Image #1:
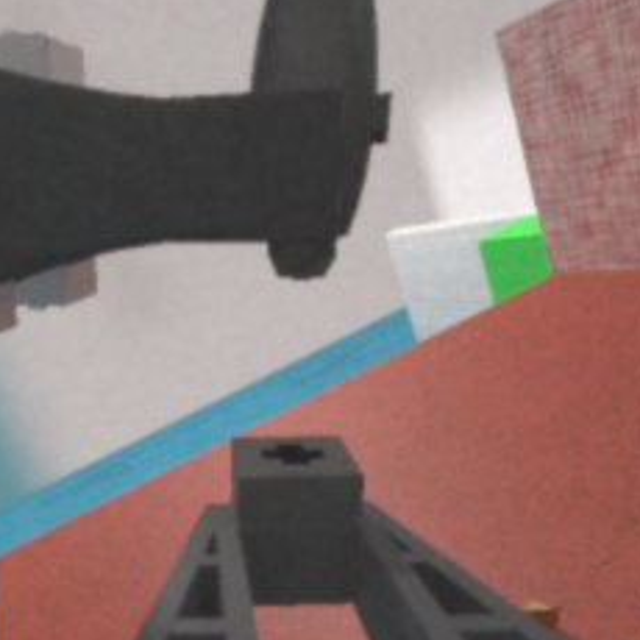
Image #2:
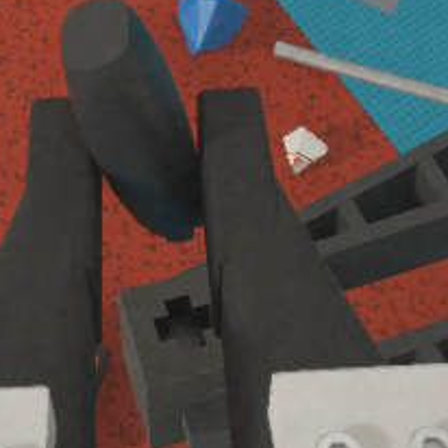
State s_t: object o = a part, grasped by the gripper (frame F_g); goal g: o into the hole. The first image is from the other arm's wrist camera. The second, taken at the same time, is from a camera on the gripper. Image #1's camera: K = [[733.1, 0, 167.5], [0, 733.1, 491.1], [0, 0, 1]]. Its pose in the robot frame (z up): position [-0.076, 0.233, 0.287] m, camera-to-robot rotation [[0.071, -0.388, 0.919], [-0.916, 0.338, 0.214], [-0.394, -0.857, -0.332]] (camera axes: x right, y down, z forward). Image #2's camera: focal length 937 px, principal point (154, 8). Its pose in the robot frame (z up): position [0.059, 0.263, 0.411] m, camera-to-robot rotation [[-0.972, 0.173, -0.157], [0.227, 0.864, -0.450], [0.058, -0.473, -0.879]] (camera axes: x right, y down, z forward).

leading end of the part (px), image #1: (300, 277)
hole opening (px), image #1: (293, 454)
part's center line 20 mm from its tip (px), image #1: (309, 135)
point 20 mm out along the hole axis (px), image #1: (298, 331)
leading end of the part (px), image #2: (183, 222)
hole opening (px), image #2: (184, 322)
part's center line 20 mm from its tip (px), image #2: (144, 139)
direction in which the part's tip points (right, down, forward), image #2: [0.29, 0.72, 0.63]
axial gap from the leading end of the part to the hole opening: 28 mm
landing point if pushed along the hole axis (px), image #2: (184, 322)
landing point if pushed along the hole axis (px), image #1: (292, 454)
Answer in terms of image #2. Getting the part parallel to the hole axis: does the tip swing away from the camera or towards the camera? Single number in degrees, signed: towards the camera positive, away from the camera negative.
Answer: +1
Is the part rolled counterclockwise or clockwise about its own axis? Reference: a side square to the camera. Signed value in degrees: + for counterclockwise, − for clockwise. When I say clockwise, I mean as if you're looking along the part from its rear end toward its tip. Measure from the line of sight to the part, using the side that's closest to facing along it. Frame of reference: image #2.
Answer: -16
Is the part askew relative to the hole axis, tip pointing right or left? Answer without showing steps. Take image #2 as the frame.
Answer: right
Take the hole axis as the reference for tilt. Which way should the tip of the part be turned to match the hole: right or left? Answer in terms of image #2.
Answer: Left
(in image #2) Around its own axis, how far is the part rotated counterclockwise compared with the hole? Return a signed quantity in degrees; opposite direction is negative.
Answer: -14
